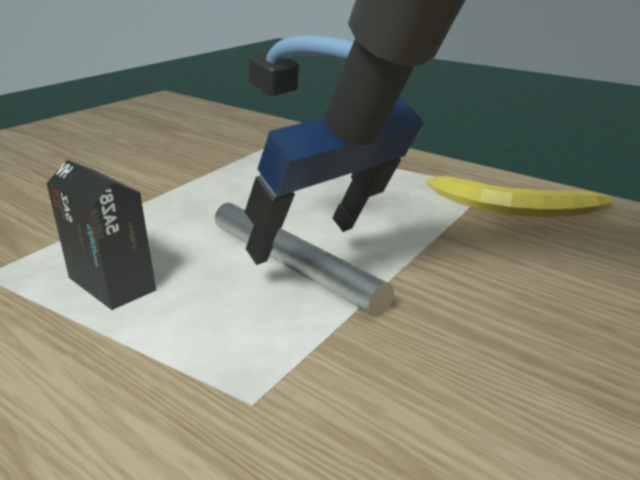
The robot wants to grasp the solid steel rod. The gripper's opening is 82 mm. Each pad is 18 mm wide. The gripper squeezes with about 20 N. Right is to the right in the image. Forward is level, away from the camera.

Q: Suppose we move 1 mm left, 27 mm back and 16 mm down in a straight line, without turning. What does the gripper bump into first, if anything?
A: Nothing
